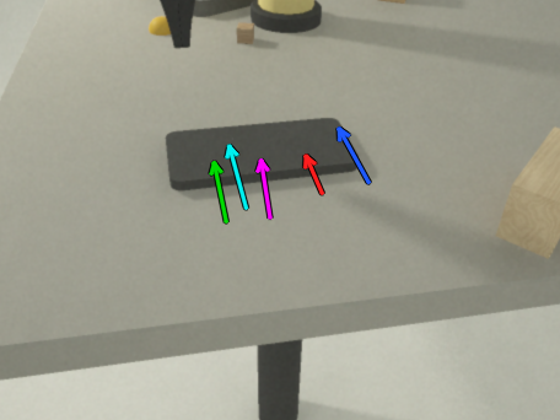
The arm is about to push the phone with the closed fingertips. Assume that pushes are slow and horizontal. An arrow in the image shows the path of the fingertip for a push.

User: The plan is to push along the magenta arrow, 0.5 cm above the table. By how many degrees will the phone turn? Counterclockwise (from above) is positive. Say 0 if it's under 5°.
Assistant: 0
